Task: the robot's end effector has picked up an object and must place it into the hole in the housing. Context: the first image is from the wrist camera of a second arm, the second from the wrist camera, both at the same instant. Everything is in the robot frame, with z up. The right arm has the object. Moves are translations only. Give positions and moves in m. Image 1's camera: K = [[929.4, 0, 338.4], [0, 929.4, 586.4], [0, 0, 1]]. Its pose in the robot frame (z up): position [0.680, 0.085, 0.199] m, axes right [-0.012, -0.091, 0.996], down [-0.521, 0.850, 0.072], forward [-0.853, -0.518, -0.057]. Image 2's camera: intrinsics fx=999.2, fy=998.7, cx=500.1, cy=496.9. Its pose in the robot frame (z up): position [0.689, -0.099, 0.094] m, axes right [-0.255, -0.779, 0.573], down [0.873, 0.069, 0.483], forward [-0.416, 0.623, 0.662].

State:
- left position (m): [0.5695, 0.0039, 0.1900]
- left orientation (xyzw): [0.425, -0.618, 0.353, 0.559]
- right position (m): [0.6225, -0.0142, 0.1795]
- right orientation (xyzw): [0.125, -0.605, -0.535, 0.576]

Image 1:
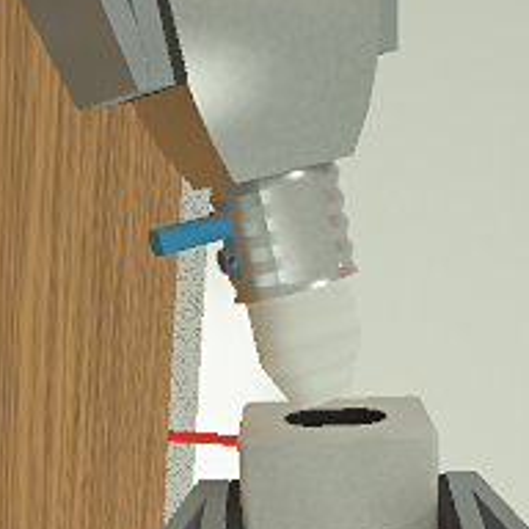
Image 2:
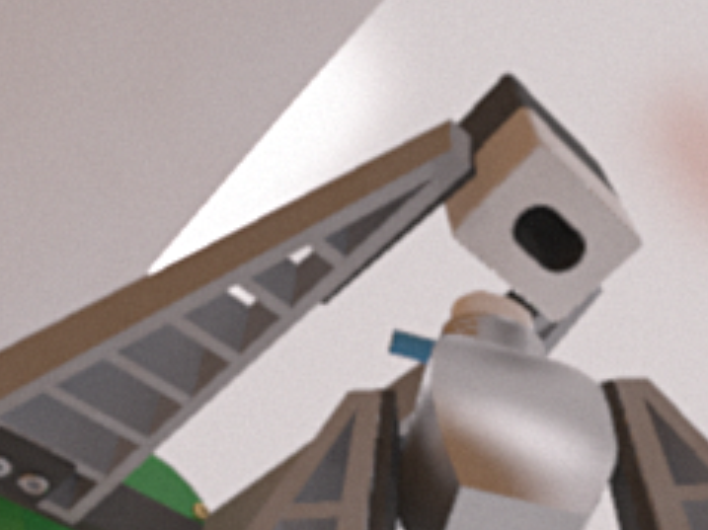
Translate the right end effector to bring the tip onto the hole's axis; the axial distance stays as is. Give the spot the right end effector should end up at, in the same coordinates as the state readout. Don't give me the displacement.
[0.6153, -0.0256, 0.1799]

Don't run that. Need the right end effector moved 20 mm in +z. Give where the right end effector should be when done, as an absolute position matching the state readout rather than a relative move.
[0.6225, -0.0142, 0.1995]
